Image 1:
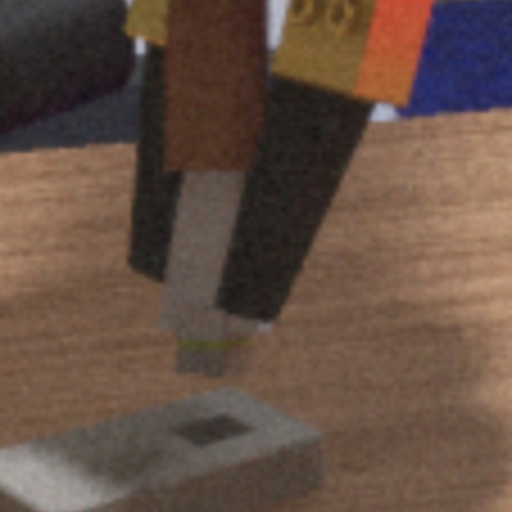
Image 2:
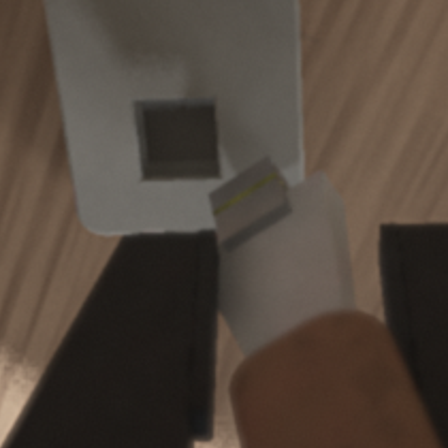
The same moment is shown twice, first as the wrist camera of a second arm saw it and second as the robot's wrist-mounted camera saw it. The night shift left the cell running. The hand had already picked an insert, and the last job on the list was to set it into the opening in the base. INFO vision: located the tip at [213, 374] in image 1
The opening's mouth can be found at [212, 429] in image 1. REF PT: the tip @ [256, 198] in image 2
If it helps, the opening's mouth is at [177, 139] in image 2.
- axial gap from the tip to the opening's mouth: 3.6 mm
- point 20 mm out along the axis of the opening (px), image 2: [149, 223]
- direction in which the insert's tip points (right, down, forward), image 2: [-0.21, -0.63, 0.75]
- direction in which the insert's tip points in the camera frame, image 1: [0.00, 1.00, -0.08]
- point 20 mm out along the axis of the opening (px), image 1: [200, 259]
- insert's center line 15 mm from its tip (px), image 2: [288, 298]
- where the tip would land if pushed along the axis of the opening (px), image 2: [257, 184]
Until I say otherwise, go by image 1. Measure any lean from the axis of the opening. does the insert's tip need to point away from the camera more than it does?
yes
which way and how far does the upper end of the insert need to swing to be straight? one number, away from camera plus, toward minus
-15°
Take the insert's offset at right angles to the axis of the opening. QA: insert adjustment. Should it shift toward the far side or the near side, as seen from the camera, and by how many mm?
Near side, 8.3 mm
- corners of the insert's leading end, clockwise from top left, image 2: [207, 192], [267, 153], [304, 203], [246, 240]
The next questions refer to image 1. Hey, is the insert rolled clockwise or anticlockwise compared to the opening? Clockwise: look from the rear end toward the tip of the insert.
anticlockwise
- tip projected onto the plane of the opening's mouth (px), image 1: [215, 403]
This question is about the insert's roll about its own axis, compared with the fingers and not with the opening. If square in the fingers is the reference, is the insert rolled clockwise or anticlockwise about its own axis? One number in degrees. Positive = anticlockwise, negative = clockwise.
29
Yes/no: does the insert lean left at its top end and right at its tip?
no
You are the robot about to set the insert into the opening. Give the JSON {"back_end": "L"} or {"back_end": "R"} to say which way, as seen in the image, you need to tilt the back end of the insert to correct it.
{"back_end": "L"}
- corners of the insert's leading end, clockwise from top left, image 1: [175, 375], [203, 371], [250, 373], [223, 377]
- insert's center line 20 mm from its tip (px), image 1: [215, 201]
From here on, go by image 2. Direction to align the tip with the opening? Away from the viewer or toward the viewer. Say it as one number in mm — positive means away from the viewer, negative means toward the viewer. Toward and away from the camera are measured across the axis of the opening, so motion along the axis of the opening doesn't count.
-2.6
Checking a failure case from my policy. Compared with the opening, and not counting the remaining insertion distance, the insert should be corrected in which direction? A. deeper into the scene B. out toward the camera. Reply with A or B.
B
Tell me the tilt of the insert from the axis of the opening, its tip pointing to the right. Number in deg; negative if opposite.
-13
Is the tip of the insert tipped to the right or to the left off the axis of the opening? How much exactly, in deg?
13° left
